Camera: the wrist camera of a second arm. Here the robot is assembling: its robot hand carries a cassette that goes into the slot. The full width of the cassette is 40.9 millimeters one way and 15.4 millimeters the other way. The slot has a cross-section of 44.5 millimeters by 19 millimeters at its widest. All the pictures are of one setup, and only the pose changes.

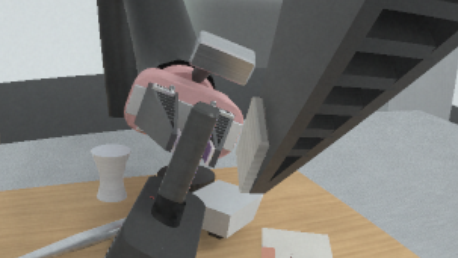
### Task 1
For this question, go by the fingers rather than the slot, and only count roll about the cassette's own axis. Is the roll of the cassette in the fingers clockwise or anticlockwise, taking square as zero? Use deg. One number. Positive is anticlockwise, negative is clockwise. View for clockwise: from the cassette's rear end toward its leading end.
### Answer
-11

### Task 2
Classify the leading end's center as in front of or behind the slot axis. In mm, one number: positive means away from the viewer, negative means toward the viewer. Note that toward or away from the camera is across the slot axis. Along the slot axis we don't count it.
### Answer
-2

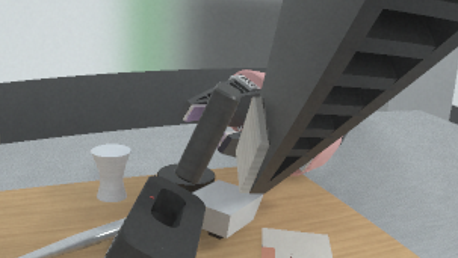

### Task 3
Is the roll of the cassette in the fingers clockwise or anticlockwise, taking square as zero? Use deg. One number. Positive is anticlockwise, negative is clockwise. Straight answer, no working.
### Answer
24

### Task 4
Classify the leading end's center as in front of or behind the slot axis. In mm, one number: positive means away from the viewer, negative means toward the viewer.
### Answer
3

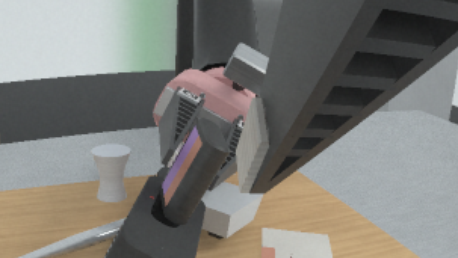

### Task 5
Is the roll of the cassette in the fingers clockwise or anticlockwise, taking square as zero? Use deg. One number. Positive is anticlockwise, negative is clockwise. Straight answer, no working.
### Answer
19

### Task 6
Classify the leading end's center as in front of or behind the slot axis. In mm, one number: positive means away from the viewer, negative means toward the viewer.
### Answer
3

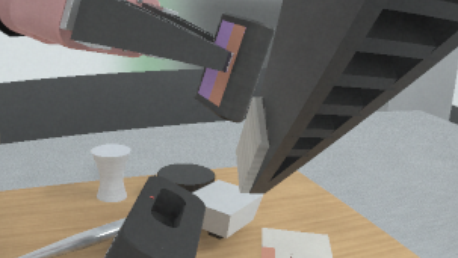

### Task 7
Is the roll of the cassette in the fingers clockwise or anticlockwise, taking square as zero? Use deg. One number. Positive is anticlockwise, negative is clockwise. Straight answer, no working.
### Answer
-27

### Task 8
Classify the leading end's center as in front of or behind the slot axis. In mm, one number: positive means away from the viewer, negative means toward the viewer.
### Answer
1

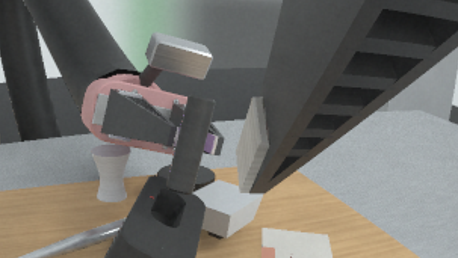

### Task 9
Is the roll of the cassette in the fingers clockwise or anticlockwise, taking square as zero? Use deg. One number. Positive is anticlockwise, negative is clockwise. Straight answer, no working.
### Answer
-20

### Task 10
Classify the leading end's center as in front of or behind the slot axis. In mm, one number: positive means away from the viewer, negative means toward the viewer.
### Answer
-3
